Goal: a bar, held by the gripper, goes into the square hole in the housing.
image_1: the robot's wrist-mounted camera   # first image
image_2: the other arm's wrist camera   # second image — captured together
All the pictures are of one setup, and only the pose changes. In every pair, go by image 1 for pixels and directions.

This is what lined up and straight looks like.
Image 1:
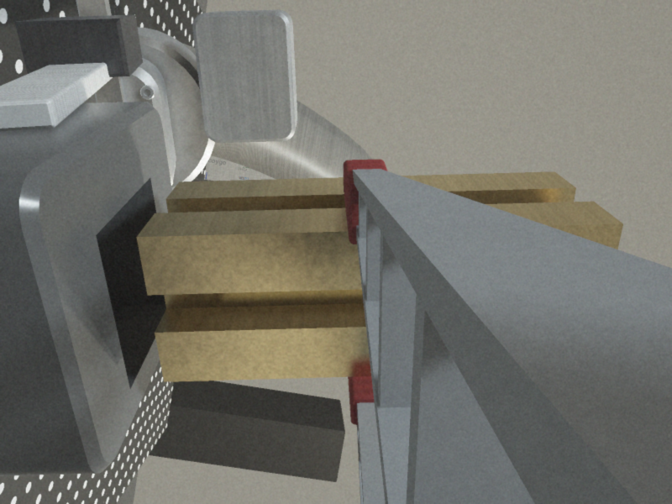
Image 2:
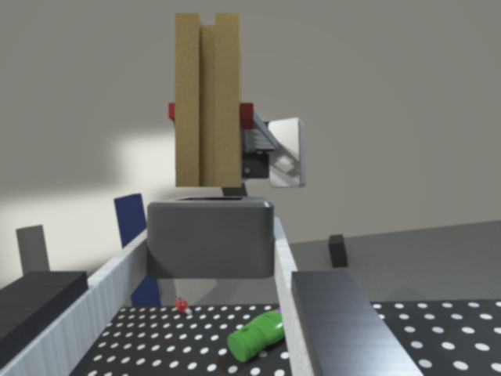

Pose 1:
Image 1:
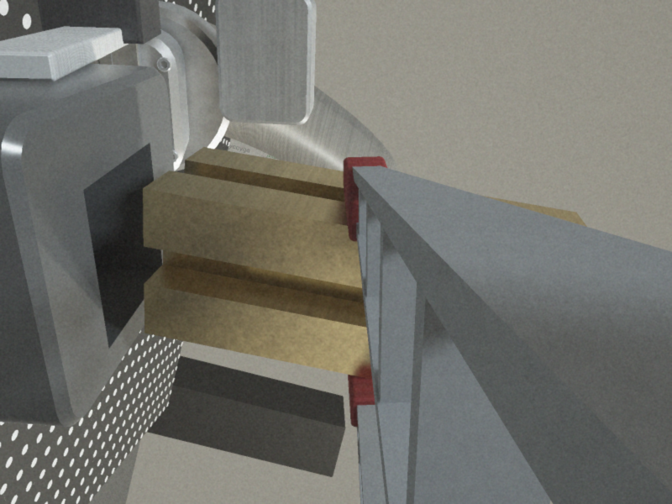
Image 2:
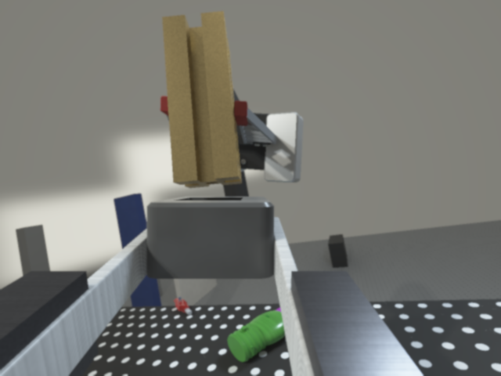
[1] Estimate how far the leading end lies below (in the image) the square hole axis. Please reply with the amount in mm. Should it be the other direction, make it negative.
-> -1
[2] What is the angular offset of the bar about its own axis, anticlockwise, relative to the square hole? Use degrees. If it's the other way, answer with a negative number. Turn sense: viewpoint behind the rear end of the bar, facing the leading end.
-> -0.4
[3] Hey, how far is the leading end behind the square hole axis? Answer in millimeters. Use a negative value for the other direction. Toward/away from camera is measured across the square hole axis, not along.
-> +3
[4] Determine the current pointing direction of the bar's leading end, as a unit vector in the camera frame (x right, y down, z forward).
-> [-0.98, -0.18, 0.07]
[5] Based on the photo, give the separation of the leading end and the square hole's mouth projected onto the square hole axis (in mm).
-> 8 mm
